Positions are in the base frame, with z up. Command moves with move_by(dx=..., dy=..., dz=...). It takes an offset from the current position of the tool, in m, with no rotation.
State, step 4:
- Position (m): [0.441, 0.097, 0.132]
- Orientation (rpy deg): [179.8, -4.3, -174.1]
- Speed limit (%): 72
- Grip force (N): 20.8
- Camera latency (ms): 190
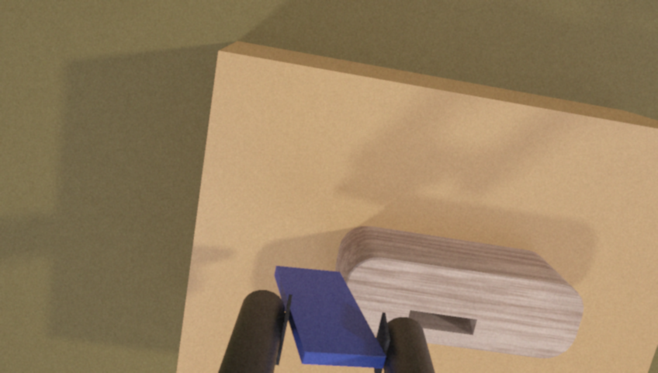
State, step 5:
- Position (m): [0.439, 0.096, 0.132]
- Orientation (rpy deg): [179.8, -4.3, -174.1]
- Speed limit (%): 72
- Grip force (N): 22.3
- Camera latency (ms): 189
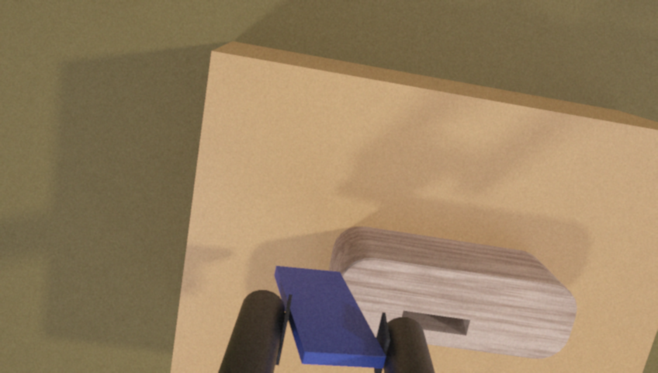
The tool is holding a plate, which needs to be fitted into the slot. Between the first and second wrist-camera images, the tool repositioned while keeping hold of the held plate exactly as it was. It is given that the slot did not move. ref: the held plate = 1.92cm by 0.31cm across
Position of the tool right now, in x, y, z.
[0.439, 0.096, 0.132]

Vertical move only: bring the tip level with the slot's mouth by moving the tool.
move_by(dx=0.000, dy=0.000, dz=-0.005)

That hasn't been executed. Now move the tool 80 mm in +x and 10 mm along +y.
move_by(dx=0.080, dy=0.010, dz=0.000)
